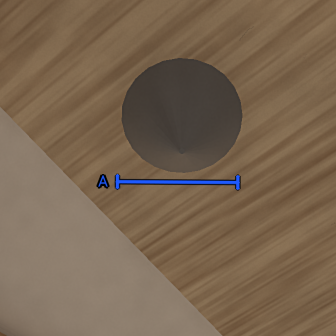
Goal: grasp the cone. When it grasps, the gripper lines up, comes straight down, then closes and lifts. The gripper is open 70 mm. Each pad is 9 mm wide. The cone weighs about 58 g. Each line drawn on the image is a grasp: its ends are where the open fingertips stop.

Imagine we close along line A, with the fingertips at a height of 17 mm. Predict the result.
The fingers miss it, and close on air.
